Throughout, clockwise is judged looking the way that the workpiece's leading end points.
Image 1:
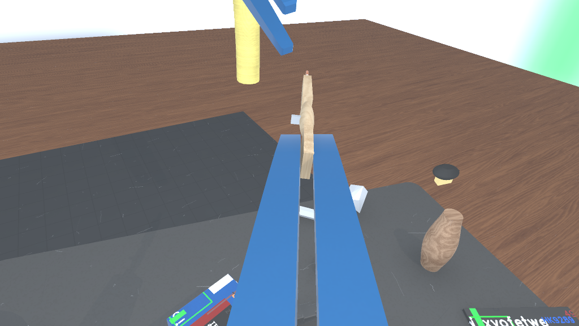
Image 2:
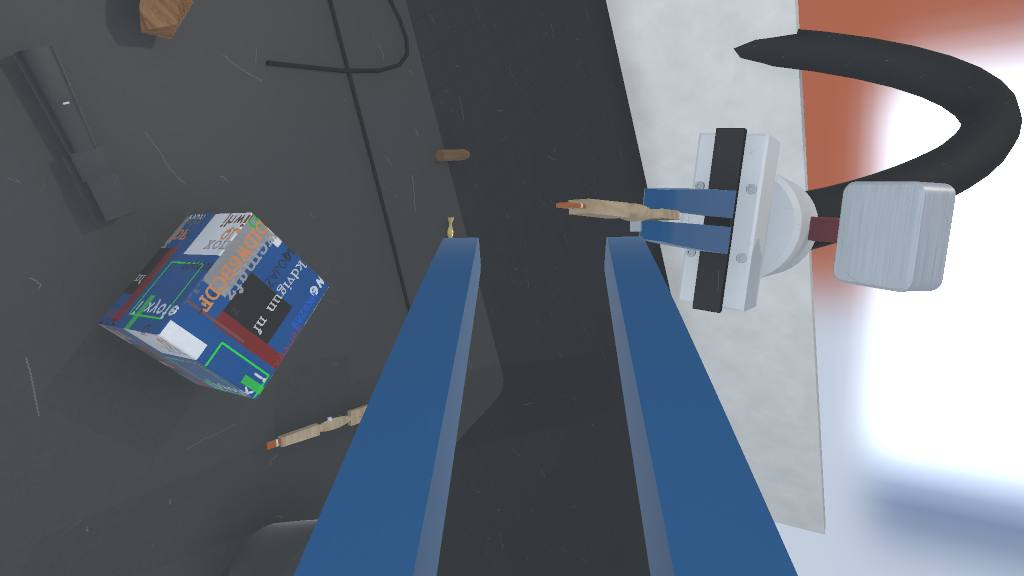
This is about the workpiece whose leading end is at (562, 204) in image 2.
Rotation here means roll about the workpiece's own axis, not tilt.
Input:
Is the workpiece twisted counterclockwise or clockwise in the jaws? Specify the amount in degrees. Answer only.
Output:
Clockwise, 8°
